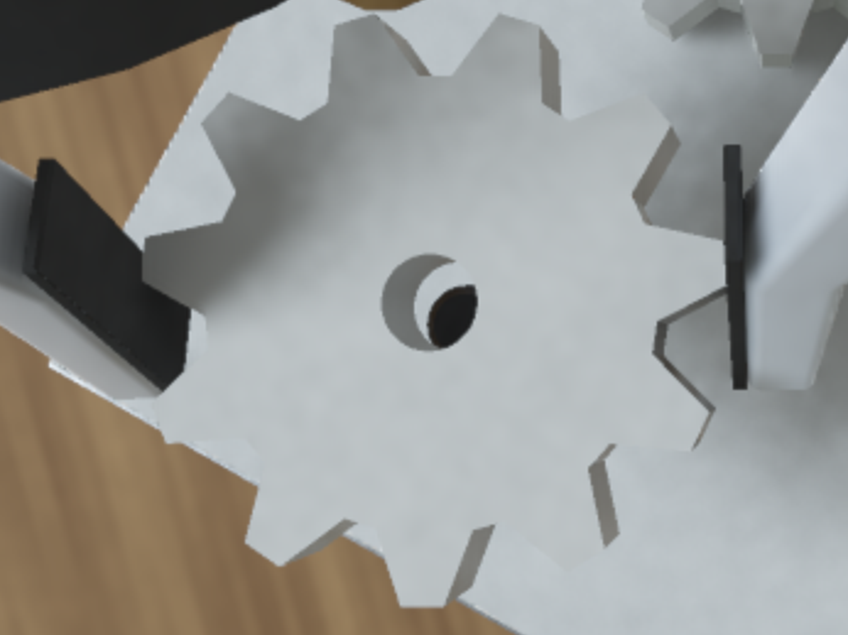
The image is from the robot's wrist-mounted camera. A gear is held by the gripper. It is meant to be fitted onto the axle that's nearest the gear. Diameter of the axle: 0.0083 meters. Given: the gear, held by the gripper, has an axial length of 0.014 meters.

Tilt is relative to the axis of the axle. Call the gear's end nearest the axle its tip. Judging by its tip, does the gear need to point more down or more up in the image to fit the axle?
up
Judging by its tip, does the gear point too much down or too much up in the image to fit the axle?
down
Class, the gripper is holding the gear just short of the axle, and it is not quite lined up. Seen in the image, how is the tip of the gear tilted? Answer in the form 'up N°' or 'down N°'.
down 3°
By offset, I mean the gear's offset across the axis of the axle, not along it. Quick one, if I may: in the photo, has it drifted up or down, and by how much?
Up, 2 mm
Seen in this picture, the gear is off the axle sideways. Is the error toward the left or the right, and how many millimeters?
Toward the right, 1 mm
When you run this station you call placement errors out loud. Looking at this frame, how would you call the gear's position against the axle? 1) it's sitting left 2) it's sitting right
2
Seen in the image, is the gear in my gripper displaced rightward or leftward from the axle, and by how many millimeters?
Rightward, 1 mm
